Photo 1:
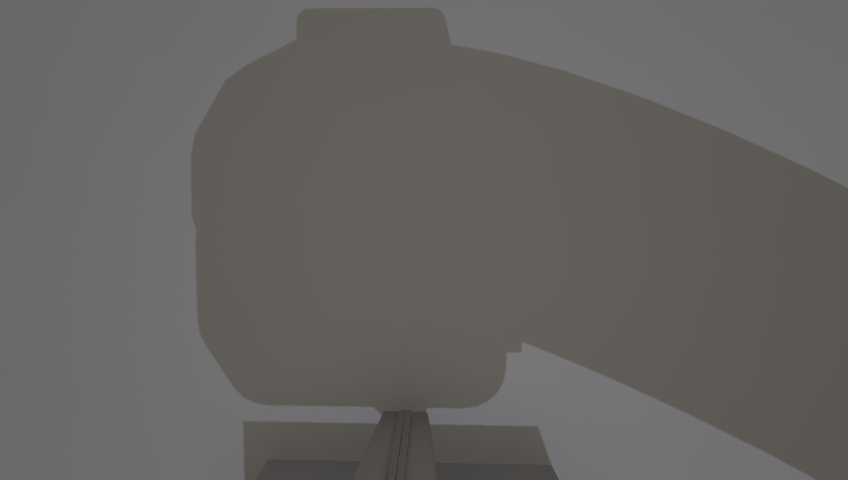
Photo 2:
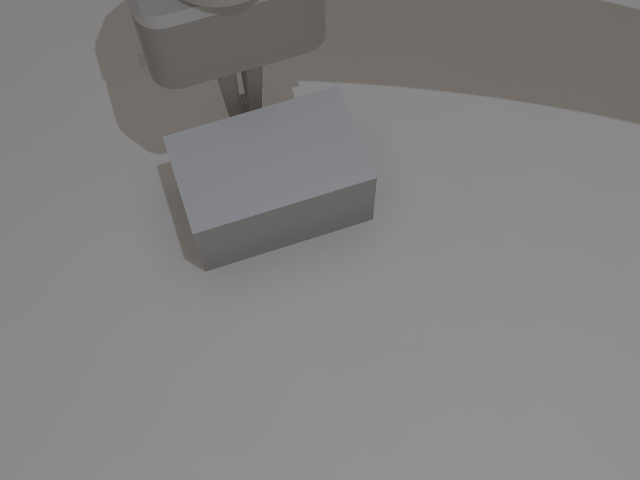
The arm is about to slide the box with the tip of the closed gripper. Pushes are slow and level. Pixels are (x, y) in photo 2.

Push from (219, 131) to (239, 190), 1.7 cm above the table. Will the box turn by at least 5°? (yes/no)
yes
